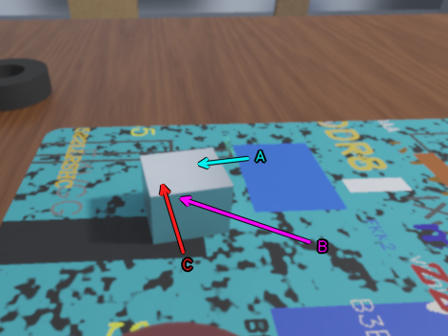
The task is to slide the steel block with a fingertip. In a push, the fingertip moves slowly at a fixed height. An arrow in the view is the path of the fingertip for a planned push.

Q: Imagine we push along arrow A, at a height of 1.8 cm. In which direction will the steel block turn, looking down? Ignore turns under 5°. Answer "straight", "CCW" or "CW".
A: CCW
